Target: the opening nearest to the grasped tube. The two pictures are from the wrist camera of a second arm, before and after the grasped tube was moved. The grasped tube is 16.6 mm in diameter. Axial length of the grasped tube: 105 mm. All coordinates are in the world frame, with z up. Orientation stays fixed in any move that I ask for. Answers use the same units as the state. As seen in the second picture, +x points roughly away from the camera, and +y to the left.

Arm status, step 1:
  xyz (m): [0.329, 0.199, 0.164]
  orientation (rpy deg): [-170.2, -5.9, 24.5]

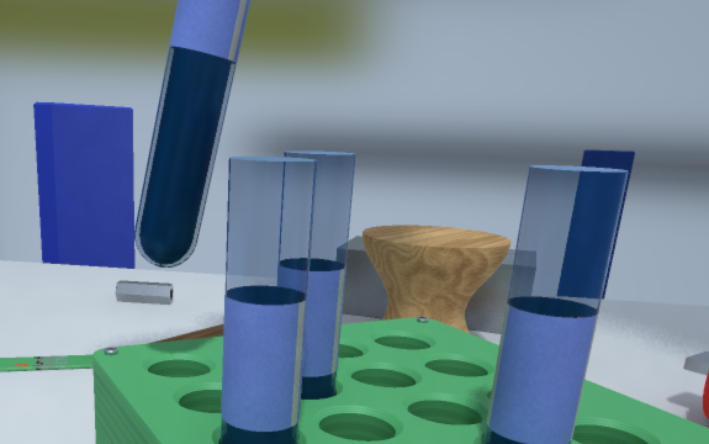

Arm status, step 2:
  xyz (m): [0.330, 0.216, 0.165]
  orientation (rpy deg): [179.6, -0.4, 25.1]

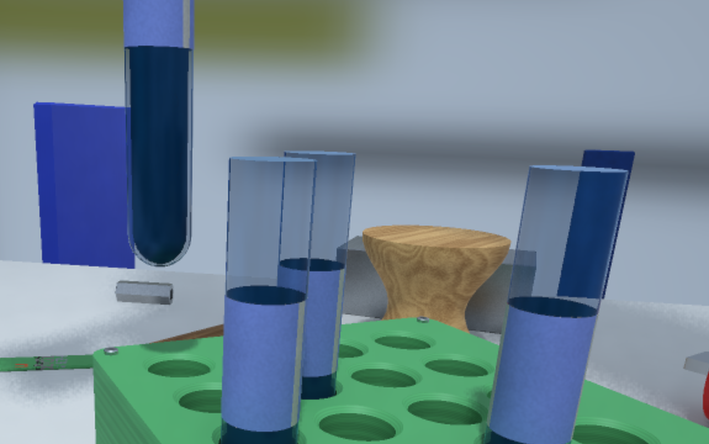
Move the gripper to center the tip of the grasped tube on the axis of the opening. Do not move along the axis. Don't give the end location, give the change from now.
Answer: [-0.001, -0.005, 0.000]
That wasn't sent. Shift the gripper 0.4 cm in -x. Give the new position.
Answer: [0.326, 0.216, 0.165]
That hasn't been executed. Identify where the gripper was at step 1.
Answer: [0.329, 0.199, 0.164]
